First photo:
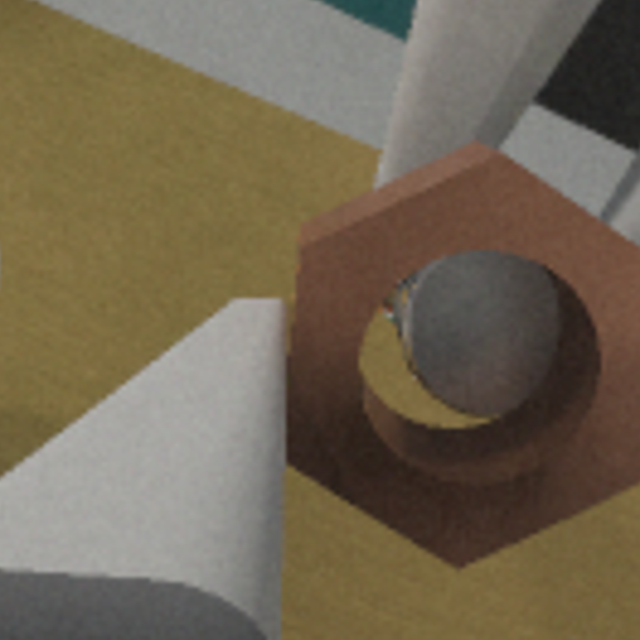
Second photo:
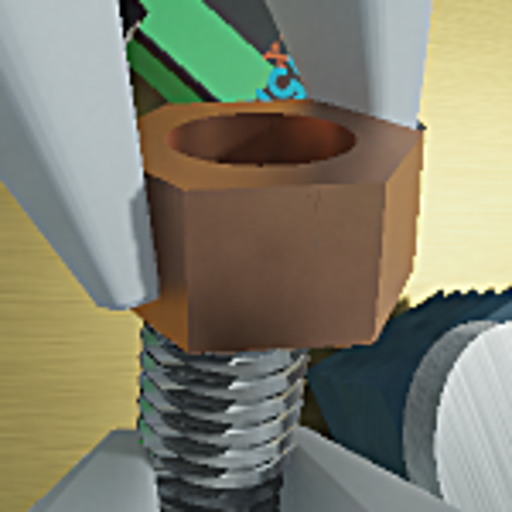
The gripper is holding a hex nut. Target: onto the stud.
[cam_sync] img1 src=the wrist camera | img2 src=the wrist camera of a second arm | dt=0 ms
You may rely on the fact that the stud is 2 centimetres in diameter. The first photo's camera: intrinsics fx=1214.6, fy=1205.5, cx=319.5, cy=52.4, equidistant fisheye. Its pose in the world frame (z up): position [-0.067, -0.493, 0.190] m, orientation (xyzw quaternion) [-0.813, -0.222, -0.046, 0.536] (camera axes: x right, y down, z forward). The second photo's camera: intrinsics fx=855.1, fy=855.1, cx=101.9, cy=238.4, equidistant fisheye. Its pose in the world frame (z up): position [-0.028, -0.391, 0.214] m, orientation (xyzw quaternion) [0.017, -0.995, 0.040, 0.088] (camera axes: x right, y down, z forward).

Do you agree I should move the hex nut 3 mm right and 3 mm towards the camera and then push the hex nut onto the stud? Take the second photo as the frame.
Not yet. That move goes the wrong way. Tilt the hex nut's tail end 4.2° right, pivoting on its leading end. Shift the hex nut 3 mm left and 3 mm towards the camera. Then slide it straight on.
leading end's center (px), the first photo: (457, 328)
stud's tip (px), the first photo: (500, 327)
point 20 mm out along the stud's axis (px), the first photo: (530, 359)
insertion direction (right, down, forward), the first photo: [0.02, 0.09, 1.00]
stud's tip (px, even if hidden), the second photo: (228, 301)
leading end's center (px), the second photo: (259, 280)
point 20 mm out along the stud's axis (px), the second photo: (241, 130)
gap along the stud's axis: 1 mm
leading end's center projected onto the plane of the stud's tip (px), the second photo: (258, 291)
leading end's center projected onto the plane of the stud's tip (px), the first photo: (455, 326)
